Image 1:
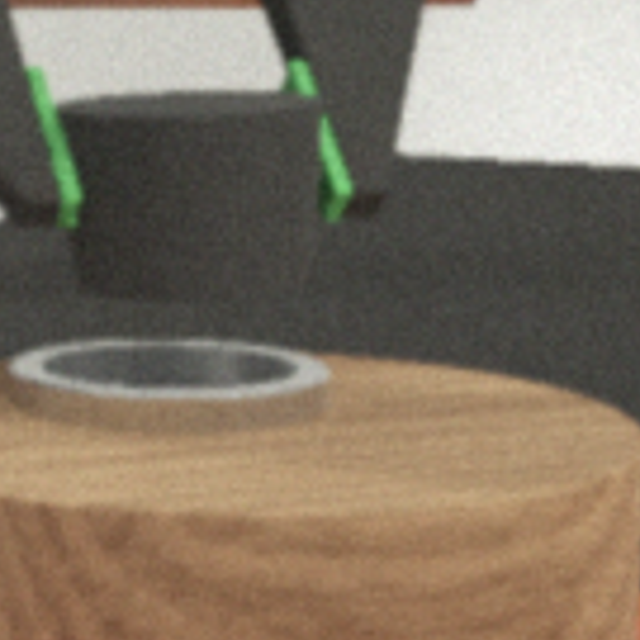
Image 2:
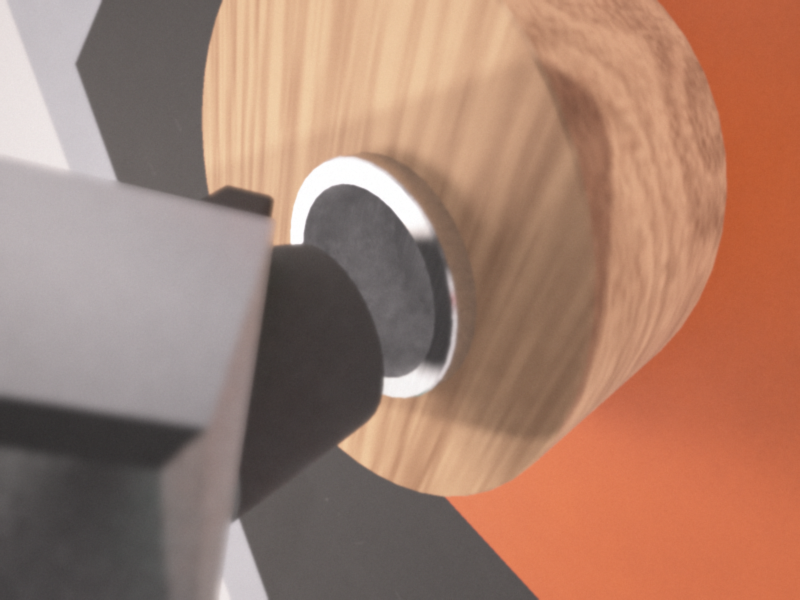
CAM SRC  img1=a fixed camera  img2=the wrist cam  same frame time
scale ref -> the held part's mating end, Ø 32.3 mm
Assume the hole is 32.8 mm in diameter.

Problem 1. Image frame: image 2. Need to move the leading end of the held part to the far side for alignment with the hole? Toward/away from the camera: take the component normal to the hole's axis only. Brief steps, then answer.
Image 2: leading end at (318, 337), hole at (360, 284)
Image 1: leading end at (190, 283), hole at (169, 366)
Let g be the gap along the axis, d the offset away from image 2's camera, and s the offset downward in image 2
s ≈ 5.2 mm
In image 2 it looks 8.8 mm out along the axis: 0.82 g + 0.57 d - 0.02 s = 8.8
In image 1 it looks 2.5 mm across the axis (right is positive): 0.97 d + 0.23 s = 2.5
Solving: g = 9.9 mm, d = 1.3 mm
So: no
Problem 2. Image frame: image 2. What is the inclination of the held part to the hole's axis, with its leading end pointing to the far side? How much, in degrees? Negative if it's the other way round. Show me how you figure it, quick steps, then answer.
If it were straight, the held part would be seen about 62° from end-on
It's seen about 60° from end-on
Its rear end leans 62 - 60 = 2° to the near side, so its leading end points to the far side
So: 2
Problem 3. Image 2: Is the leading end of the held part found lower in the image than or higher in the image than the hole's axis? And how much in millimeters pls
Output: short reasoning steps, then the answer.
Leading end at (318, 337), hole at (360, 284)
Gap along the axis ≈ 9.9 mm
Pushed straight in, it lands at (368, 316)
Its miss has a component of 31.9 px toward the bottom of the picture
Scale that way ≈ 6.14 px/mm
Offset = 31.9 / 6.14 = 5.2 mm
So: 5.2 mm lower
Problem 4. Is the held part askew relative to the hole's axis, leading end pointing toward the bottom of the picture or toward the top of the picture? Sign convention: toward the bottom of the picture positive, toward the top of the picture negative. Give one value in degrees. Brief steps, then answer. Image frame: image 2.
Leading end at (318, 337)
10 mm back along its center line: (260, 360)
If it were straight, that would be at (260, 362)
The difference has a component of 1.7 px toward the top of the picture
At about 7.12 px/mm, that's 1.7 / 7.12 = 0.2 mm
Its rear end leans asin(0.2 / 10) = 1° that way, so its leading end points toward the bottom of the picture
So: 1
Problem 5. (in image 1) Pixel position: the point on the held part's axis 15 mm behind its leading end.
(188, 165)
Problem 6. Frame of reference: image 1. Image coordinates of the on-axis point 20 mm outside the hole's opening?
(172, 208)
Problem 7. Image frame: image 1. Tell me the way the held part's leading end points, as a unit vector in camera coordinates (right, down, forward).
[0.03, 0.98, 0.21]
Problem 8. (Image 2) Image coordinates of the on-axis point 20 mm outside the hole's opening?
(249, 327)
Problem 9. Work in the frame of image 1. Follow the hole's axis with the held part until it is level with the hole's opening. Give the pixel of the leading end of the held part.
(189, 359)
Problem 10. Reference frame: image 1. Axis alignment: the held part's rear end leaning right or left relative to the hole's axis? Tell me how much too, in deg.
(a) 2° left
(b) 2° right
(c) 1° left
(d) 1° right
a
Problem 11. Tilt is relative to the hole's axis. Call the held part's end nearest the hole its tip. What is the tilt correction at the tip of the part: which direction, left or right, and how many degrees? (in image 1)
Left, 2°
